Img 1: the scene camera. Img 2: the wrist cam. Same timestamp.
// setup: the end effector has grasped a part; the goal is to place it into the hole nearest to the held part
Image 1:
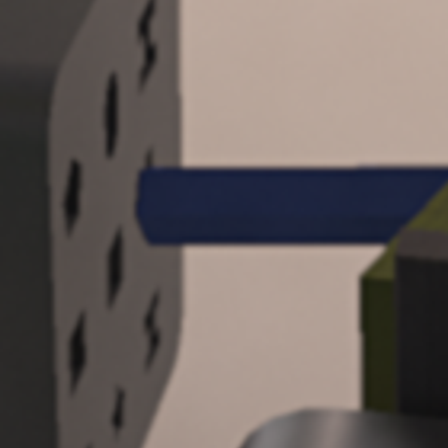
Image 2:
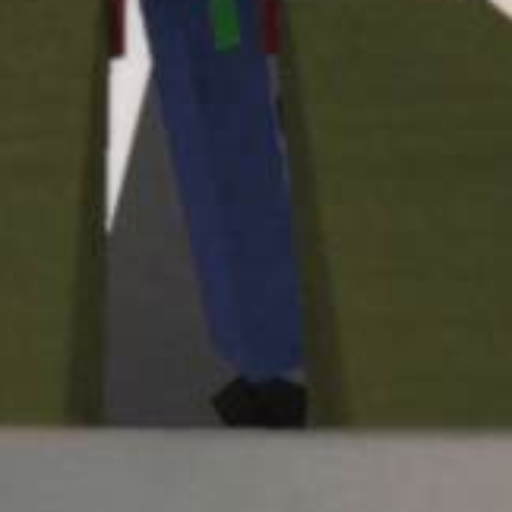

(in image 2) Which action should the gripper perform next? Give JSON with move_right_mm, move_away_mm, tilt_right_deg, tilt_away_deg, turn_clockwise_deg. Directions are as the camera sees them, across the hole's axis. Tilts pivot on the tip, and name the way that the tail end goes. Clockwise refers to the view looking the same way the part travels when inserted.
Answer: {"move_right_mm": -0.5, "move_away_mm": -0.7, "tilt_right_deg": 7, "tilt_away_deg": 1, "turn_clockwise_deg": 9}
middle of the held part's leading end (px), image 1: (143, 202)
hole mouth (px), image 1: (72, 196)
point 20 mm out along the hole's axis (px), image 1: (213, 208)
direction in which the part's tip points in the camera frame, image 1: [-0.96, 0.00, 0.28]
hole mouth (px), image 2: (262, 407)
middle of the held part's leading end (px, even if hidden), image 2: (266, 344)
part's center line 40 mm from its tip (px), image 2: (217, 71)
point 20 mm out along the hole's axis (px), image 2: (262, 287)
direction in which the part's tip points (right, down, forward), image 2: [0.22, 0.79, 0.57]
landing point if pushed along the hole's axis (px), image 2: (266, 402)
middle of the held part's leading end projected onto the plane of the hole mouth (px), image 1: (74, 196)
